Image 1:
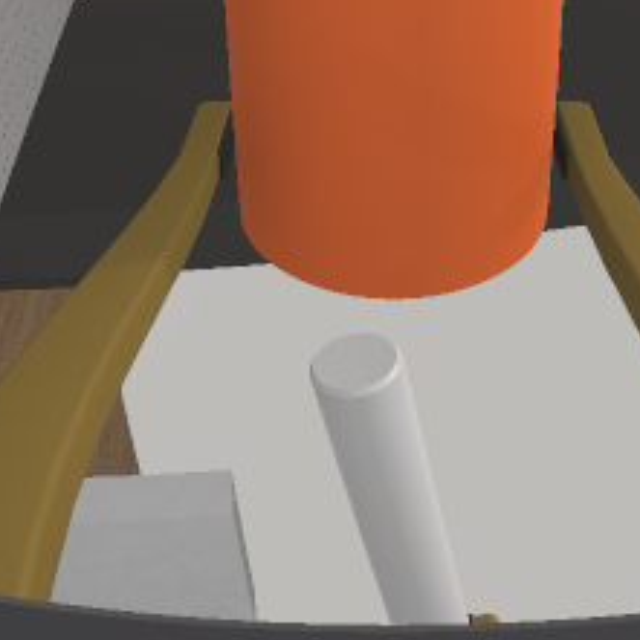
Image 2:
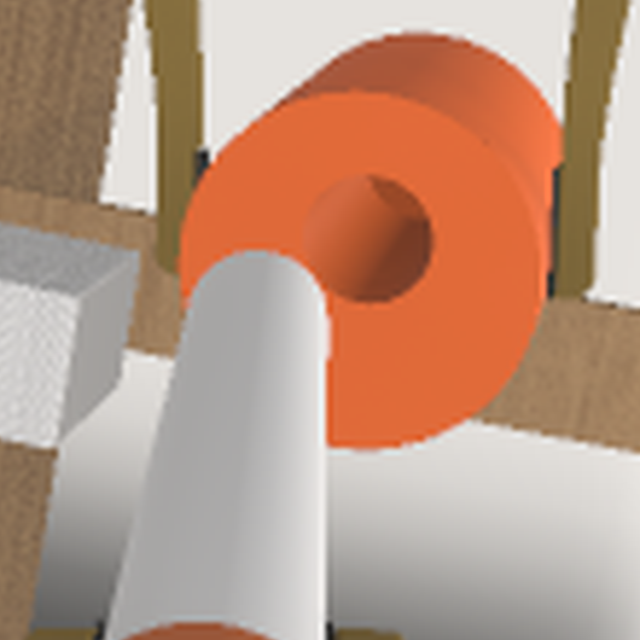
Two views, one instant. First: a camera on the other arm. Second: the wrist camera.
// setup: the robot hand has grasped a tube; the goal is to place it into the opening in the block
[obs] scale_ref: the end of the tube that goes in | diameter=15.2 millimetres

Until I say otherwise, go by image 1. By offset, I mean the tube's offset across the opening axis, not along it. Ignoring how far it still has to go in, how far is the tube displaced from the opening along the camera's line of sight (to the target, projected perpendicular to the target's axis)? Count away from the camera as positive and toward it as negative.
+2.5 mm
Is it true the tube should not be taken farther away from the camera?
Yes
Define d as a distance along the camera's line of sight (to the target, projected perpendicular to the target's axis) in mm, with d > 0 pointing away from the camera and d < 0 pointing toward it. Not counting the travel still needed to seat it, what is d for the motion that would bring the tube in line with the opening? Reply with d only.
-2.5
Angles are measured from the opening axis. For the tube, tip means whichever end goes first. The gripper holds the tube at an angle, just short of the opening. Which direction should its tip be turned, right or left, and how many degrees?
Right, 9.8 degrees
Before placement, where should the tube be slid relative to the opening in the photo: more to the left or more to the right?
It should be slid more to the right.
